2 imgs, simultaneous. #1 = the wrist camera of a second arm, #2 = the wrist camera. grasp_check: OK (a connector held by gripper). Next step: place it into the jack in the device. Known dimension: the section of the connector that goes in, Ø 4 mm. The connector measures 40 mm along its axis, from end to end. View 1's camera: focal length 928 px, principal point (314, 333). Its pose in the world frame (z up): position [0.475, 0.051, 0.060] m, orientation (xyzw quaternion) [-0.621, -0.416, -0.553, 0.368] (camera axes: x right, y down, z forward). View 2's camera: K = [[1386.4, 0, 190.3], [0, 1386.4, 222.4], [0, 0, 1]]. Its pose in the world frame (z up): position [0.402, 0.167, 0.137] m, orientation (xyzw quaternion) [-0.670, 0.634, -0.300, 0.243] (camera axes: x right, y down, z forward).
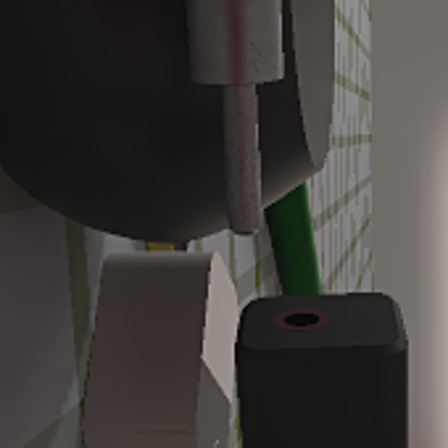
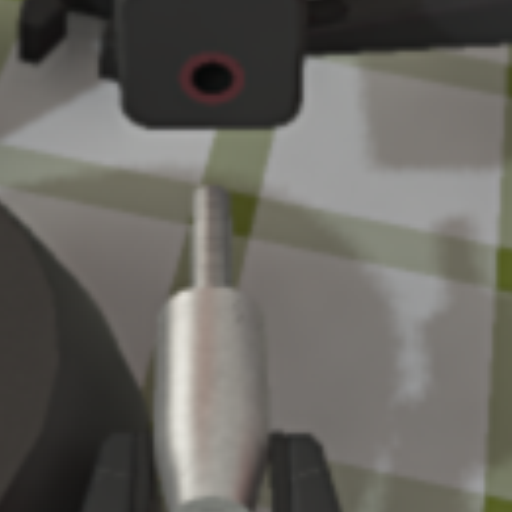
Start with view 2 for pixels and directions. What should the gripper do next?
Shift the connector 6.2 mm to the near side. Then guide it straight in.

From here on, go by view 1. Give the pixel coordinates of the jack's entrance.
(301, 319)

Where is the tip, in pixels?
(245, 232)

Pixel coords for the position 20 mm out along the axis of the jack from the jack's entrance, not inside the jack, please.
(293, 160)

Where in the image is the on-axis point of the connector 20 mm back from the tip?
(236, 59)

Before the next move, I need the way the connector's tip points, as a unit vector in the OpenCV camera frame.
[0.02, 0.92, 0.39]

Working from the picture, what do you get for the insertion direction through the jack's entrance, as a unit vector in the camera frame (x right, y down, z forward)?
[0.04, 0.92, 0.38]

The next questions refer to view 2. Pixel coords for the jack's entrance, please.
(212, 78)

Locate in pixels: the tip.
(211, 195)

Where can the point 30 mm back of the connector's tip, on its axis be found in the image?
(211, 425)

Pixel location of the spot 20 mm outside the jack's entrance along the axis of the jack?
(211, 209)

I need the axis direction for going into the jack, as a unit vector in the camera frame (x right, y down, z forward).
[0.02, -0.70, 0.71]

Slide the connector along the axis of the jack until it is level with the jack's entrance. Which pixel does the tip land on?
(212, 122)

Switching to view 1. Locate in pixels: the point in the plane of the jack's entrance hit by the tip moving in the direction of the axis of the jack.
(252, 321)
